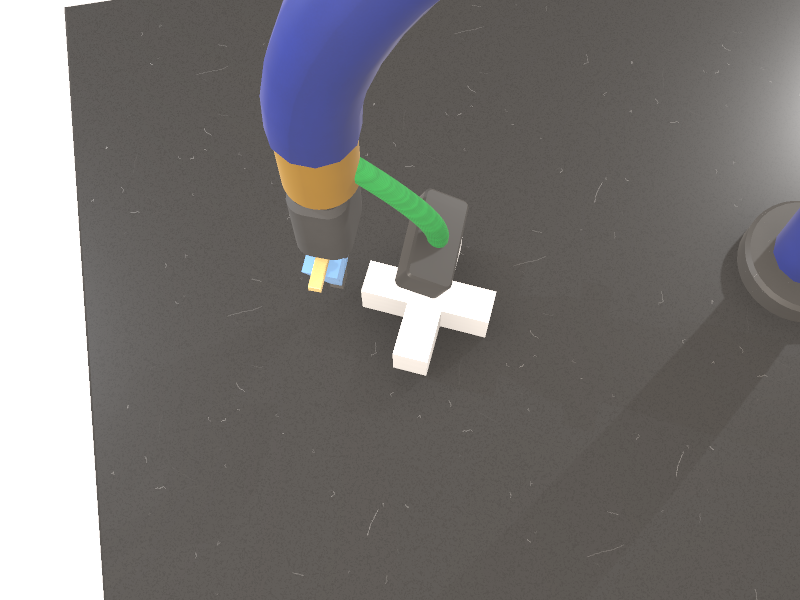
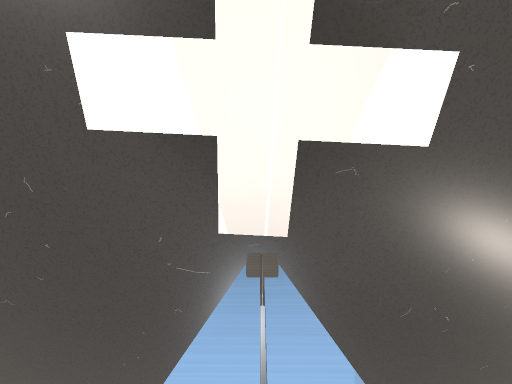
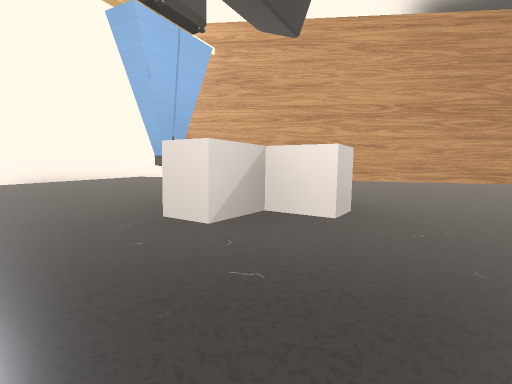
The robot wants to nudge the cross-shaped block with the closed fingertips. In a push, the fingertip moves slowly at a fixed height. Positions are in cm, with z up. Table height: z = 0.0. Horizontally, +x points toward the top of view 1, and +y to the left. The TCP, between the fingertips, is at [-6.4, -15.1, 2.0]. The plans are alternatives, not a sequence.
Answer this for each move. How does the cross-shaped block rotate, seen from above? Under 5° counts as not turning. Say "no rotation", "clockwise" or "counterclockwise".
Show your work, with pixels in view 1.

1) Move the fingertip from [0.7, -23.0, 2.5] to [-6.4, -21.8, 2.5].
Center of mass: [428, 299]
Path: [449, 189] to [433, 277]
Looking along the push, its line passes 0.1 cm left of the center of mass.
That leaves almost no lever to turn it.
Answer: no rotation

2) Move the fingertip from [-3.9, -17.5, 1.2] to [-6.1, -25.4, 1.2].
Center of mass: [428, 299]
Path: [373, 253] to [483, 280]
Looking along the push, its line passes 2.5 cm left of the center of mass.
Pushing on the left turns it clockwise.
Answer: clockwise

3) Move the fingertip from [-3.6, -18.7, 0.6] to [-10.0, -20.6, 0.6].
Center of mass: [428, 299]
Path: [390, 253] to [417, 335]
Looking along the push, its line passes 1.5 cm right of the center of mass.
Pushing on the right turns it counterclockwise.
Answer: counterclockwise

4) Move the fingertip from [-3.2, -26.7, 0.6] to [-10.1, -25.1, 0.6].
Center of mass: [428, 299]
Path: [498, 247] to [480, 335]
Looking along the push, its line passes 4.1 cm left of the center of mass.
Pushing on the left turns it clockwise.
Answer: clockwise

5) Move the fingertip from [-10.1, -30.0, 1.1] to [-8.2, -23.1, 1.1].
Center of mass: [428, 299]
Path: [550, 333] to [451, 308]
Looking along the push, its line passes 0.1 cm left of the center of mass.
That leaves almost no lever to turn it.
Answer: no rotation

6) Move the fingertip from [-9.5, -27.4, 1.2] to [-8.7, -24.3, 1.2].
Center of mass: [428, 299]
Path: [512, 325] to [468, 314]
Looking along the push, its line passes 0.2 cm left of the center of mass.
That leaves almost no lever to turn it.
Answer: no rotation
